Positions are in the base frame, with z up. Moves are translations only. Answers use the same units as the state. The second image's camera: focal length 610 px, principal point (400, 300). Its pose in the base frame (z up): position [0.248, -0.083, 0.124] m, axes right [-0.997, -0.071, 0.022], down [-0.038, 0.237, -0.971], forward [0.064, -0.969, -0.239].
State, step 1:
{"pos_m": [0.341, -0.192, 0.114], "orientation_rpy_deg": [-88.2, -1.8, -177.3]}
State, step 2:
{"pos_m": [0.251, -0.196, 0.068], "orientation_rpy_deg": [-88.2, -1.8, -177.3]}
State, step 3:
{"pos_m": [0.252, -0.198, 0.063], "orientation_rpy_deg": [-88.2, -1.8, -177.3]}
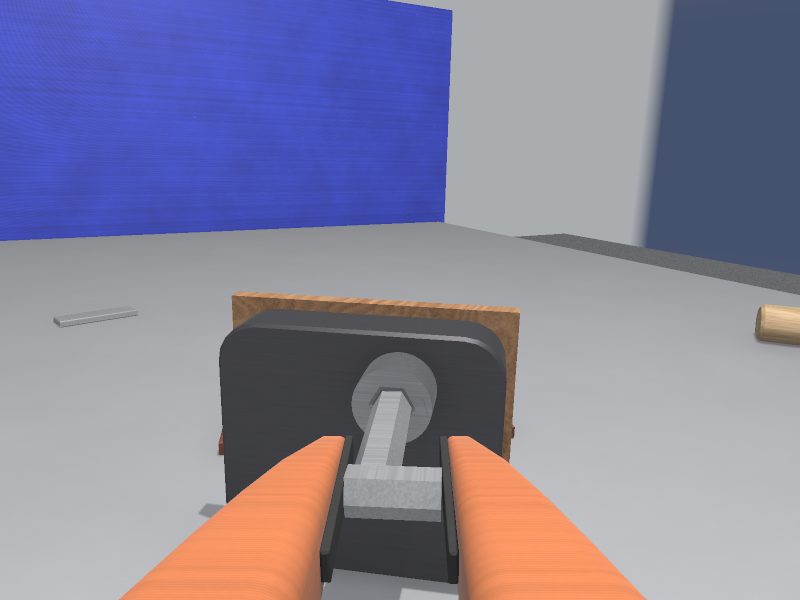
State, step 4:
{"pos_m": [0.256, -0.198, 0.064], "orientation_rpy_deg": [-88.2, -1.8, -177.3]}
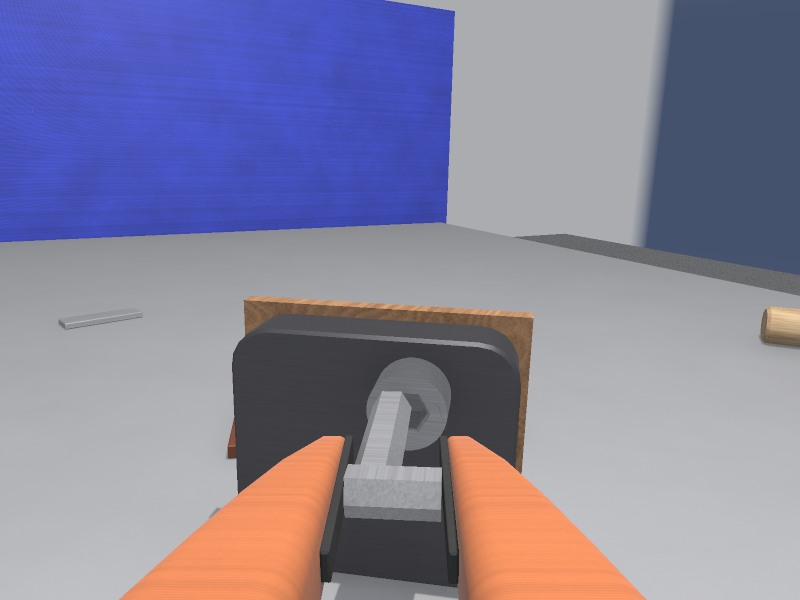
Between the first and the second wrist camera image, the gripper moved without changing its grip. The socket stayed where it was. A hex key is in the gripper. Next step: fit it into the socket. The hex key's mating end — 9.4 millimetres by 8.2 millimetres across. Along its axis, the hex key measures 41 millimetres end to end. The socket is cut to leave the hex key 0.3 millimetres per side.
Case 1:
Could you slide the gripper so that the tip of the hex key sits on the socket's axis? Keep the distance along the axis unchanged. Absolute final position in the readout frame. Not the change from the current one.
[0.253, -0.198, 0.062]
